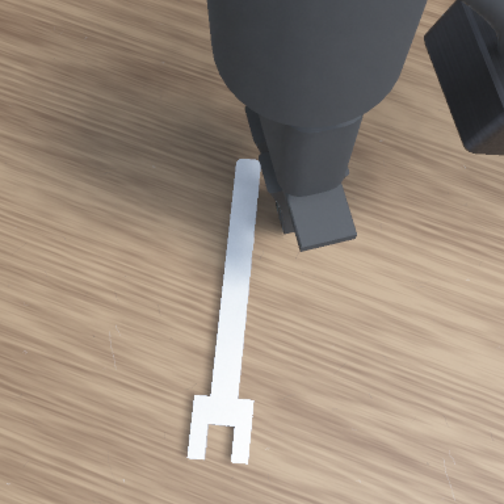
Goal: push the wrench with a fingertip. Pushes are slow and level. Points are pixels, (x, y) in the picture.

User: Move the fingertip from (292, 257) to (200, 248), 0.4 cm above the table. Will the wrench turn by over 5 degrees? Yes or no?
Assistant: Yes
